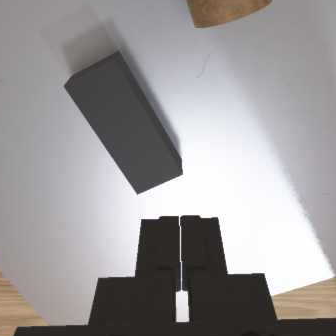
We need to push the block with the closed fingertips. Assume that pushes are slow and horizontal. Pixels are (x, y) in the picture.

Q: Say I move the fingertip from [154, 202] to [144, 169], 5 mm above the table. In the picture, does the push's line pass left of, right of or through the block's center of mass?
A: Through it

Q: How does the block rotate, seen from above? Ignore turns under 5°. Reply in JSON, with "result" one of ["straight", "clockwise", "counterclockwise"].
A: {"result": "straight"}
